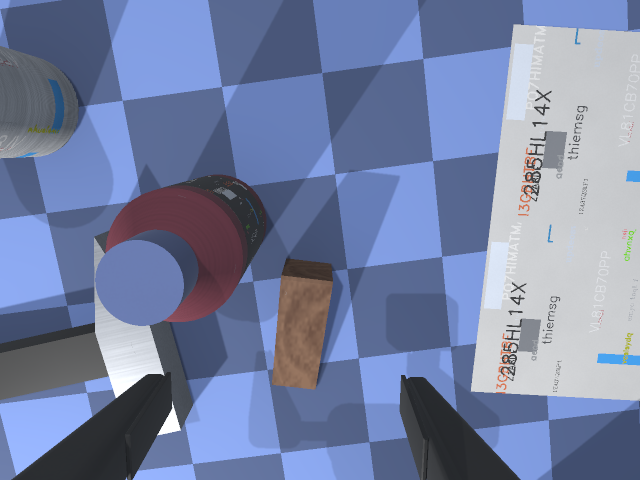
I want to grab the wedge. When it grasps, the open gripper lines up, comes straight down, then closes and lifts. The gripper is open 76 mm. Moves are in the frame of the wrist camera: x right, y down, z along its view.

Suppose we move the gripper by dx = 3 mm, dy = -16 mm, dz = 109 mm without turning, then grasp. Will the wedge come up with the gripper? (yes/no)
yes

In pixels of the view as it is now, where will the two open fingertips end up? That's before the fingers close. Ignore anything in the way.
[234, 302] and [375, 304]

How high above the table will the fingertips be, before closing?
24 mm
